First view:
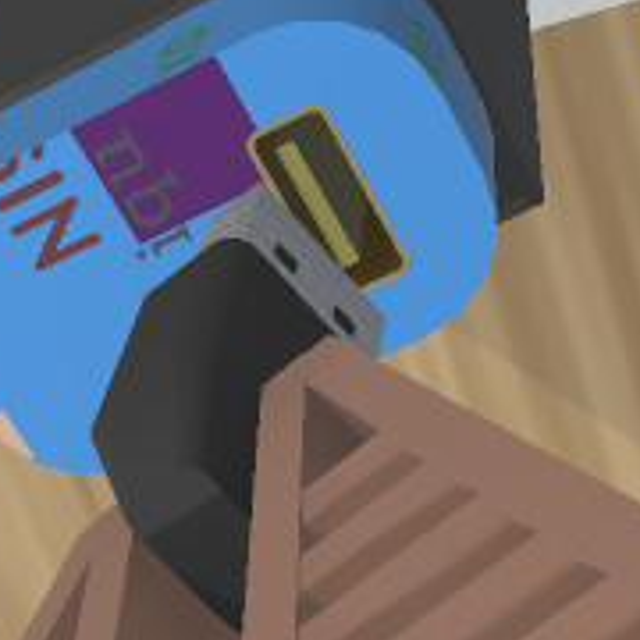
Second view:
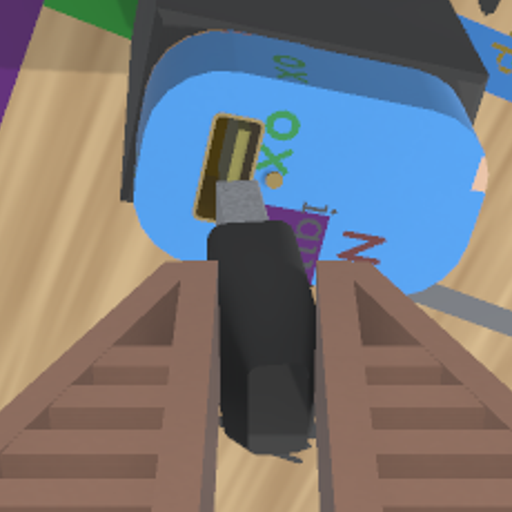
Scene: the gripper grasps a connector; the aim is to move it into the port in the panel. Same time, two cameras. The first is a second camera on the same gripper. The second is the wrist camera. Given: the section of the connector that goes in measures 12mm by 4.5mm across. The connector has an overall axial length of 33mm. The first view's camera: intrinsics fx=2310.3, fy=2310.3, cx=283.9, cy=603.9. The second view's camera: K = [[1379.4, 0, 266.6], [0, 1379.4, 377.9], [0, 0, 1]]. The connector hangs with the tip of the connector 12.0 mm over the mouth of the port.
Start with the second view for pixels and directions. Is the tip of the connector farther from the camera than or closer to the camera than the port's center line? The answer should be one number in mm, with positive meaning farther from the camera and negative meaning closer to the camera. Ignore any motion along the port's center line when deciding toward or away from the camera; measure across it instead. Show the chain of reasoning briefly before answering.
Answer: The second view: tip at [237, 230], port at [228, 170]
The first view: tip at [299, 269], port at [329, 204]
Let g be the gap along the axis, d the offset away from the second view's camera, and s the offset to the right in the second view
s ≈ 0.5 mm
In the second view it looks 6.3 mm out along the axis: 0.42 g + 0.91 d = 6.3
In the first view it looks 4.2 mm out along the axis: 0.39 g - 0.58 d + 0.71 s = 4.2
Solving: g = 12.0 mm, d = 1.4 mm
Answer: +1.4

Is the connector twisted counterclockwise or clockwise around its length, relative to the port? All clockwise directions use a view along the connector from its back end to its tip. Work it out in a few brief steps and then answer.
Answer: Across its tip, its midline runs from [216, 231] to [258, 229]
Matched to the port, that would run from [216, 227] to [257, 233]
So it's rolled about 13° counterclockwise
Answer: counterclockwise

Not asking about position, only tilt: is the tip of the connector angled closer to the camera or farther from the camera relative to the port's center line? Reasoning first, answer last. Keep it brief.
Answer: If it were straight, the connector would be seen about 27° from end-on
It's seen about 29° from end-on
Its back end leans 29 - 27 = 2° farther from the camera, so its tip points closer to the camera
Answer: closer
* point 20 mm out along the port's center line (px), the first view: [314, 337]
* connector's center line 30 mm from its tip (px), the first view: [225, 523]
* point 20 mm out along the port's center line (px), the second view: [235, 254]
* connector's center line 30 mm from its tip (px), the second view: [274, 392]
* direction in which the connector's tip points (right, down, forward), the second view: [-0.13, -0.57, 0.81]
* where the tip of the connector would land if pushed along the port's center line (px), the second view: [233, 182]
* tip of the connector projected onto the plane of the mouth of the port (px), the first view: [309, 194]

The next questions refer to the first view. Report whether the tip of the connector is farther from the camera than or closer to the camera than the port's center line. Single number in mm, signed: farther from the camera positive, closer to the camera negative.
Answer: -0.6

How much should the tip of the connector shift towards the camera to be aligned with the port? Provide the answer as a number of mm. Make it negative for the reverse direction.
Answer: -0.6

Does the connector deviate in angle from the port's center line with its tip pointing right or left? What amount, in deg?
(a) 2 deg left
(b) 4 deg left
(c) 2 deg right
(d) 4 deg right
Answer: d

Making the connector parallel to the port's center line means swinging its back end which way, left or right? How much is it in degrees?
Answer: right, 4 deg
